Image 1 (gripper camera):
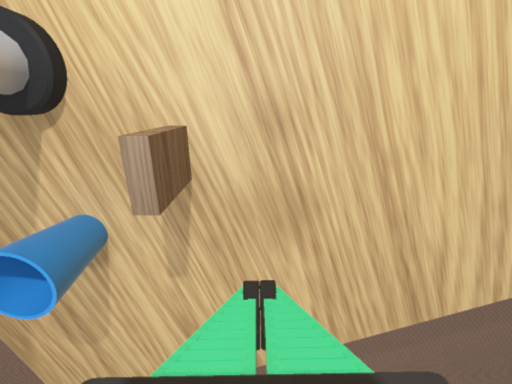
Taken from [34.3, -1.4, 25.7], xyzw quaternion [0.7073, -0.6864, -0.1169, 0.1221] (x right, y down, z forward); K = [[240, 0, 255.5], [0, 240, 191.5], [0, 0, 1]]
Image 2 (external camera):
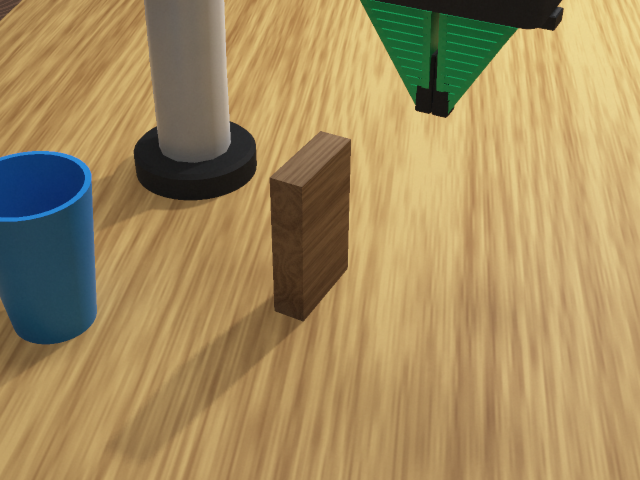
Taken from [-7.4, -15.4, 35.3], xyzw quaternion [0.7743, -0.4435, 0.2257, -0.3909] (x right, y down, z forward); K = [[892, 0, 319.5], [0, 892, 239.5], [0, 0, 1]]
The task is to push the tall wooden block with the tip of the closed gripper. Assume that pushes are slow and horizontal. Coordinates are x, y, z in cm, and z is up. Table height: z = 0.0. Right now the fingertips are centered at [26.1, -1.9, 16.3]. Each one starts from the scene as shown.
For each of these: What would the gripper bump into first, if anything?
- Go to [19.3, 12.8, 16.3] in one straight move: Nothing
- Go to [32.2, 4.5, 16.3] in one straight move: Nothing
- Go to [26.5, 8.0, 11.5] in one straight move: Nothing
